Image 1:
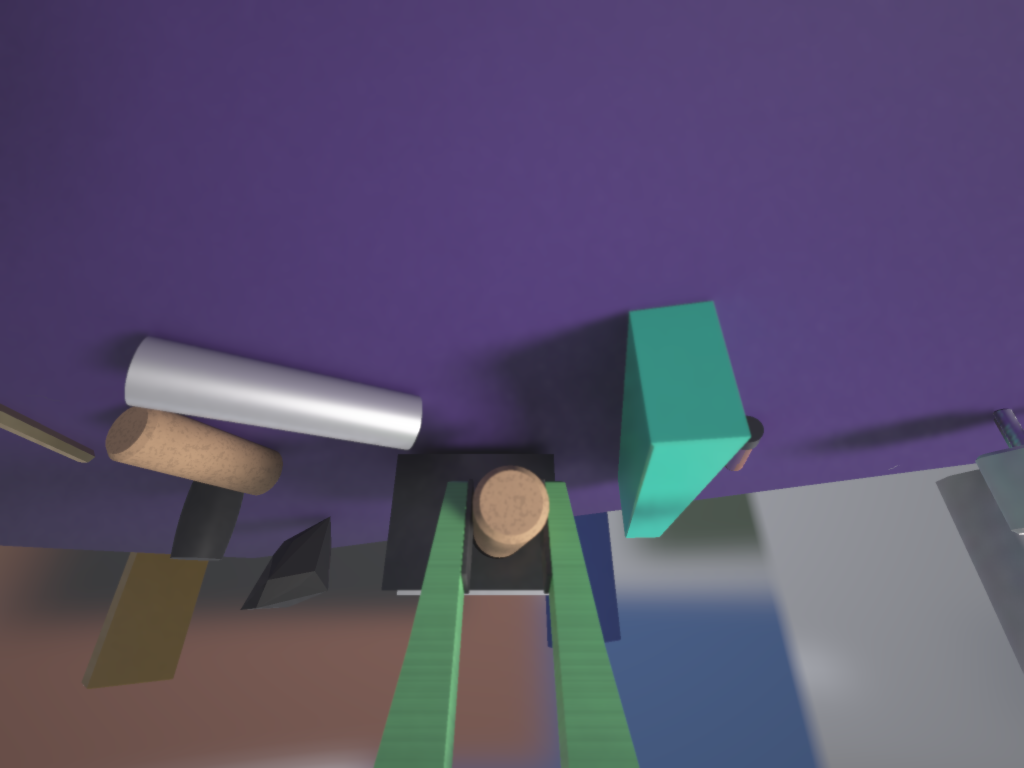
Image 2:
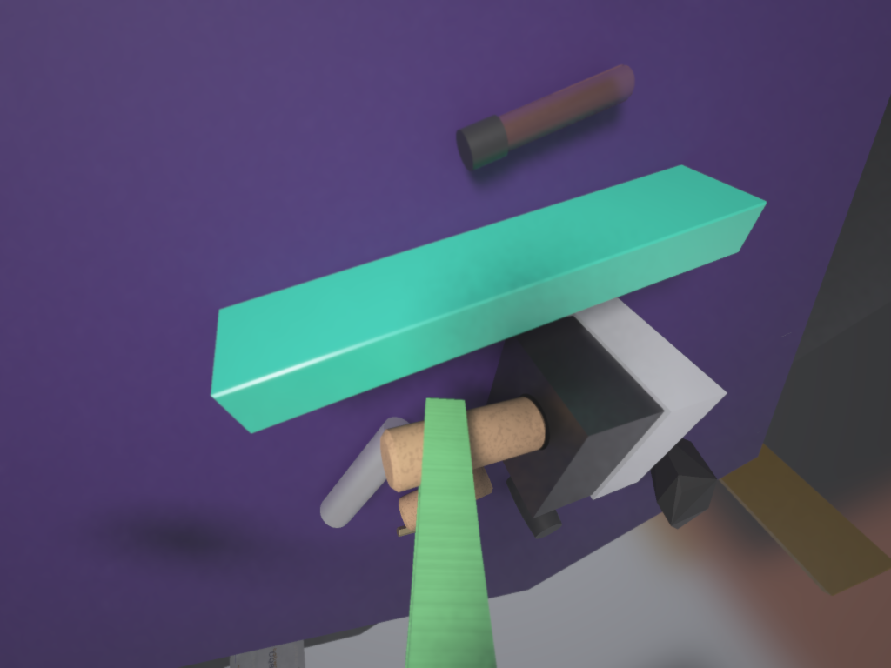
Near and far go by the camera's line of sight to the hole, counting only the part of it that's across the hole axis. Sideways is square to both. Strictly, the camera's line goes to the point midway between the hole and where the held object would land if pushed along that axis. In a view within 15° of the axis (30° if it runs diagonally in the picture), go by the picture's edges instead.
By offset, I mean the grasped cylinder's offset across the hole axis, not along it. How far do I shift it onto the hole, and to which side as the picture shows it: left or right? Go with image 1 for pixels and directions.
0.6 mm to the left
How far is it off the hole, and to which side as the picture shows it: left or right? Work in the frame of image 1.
0.6 mm to the right
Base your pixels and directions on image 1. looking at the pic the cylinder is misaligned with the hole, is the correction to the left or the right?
to the left
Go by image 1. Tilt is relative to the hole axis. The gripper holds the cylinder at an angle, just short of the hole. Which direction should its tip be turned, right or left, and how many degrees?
Right, 4 degrees
